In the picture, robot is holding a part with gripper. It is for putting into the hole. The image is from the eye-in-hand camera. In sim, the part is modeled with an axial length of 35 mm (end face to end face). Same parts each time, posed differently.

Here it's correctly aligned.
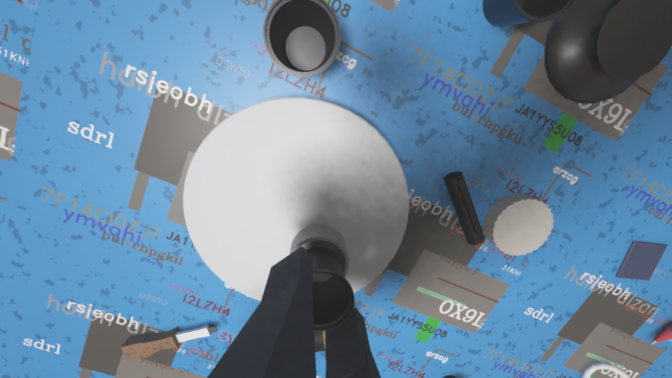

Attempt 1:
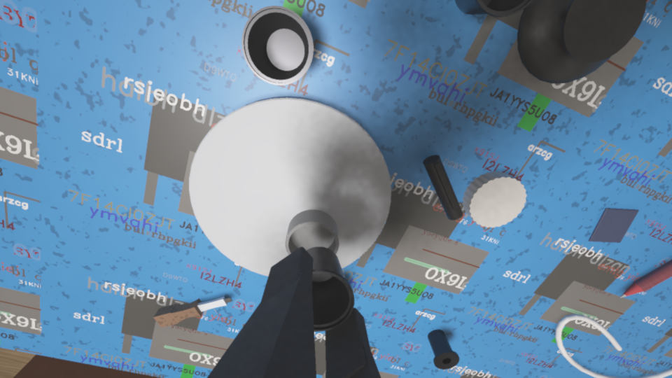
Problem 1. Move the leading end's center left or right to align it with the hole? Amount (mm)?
Left, 4.9 mm
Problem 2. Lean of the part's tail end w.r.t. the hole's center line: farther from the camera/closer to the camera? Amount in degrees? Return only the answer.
Closer, 6.9 degrees
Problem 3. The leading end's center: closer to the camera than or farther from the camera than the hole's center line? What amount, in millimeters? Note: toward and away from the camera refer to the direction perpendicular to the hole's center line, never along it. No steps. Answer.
Closer, 4.4 mm
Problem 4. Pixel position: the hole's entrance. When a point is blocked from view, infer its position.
(312, 245)
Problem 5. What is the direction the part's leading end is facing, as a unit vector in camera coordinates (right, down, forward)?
[-0.06, -0.29, 0.95]
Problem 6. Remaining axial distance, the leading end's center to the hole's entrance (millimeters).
26.9 mm

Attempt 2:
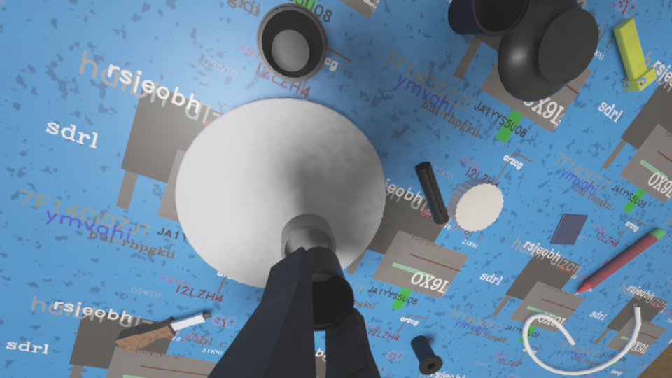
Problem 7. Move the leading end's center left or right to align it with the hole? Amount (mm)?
Left, 4.4 mm
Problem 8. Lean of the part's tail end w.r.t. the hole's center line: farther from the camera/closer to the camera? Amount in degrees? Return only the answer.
Closer, 4.7 degrees
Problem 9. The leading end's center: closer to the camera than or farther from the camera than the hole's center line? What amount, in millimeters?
Closer, 1.9 mm
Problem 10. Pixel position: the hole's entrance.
(309, 249)
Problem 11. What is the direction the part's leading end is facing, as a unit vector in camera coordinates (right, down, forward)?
[-0.06, -0.29, 0.95]
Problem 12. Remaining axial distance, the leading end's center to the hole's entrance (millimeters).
21.6 mm
